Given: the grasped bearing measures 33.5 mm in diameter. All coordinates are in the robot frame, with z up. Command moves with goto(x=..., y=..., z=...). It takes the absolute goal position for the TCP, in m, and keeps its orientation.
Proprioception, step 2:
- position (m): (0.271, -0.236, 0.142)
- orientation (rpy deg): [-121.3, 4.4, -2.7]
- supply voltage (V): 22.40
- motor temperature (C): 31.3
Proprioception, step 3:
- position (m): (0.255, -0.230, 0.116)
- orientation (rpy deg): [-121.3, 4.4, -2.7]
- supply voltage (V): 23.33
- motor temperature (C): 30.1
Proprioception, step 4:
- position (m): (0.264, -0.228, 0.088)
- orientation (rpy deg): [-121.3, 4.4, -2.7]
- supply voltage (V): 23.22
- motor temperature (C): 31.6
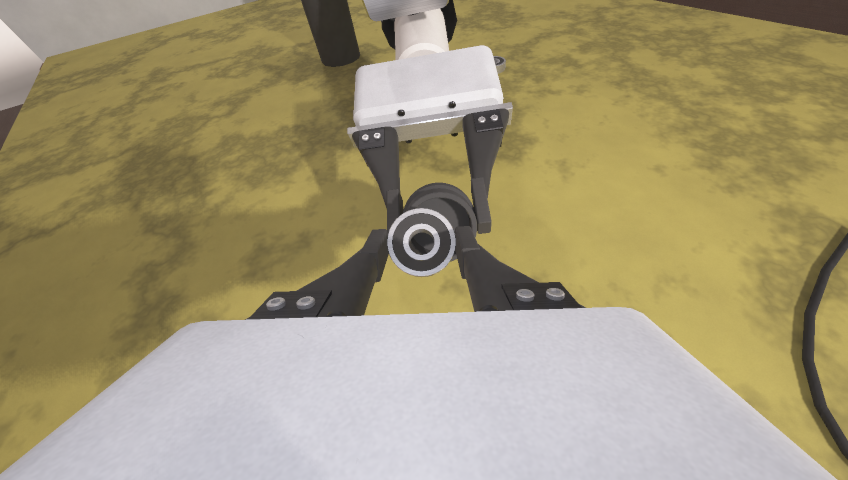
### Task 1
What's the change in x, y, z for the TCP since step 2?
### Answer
(-0.007, 0.008, -0.054)
